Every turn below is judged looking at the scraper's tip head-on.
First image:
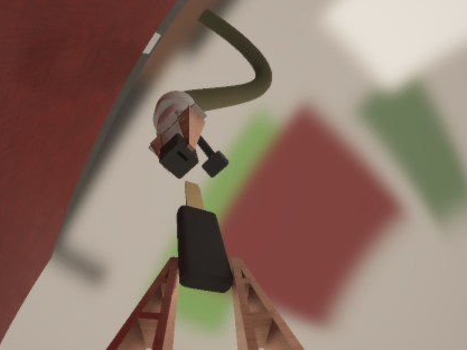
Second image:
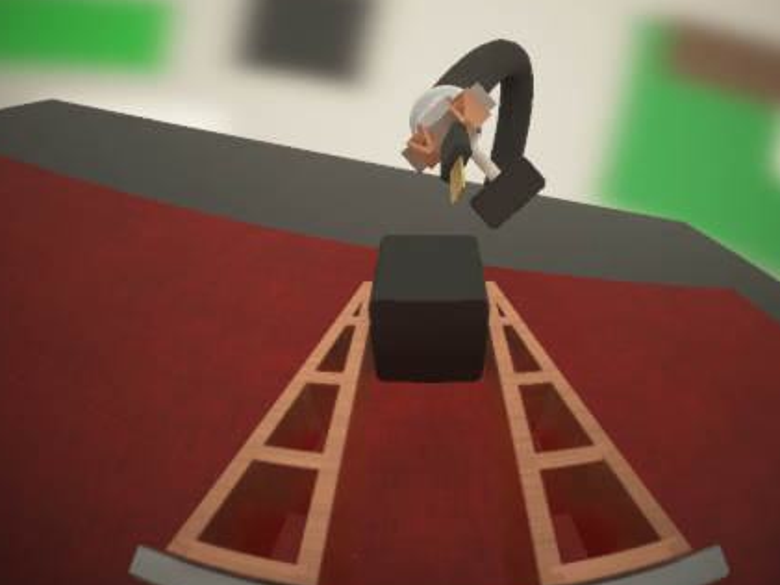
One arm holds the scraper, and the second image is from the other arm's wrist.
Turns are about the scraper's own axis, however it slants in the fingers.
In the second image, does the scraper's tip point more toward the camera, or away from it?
Toward
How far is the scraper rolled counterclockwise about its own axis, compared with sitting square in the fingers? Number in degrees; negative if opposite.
21
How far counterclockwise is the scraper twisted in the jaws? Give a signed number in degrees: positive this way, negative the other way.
21
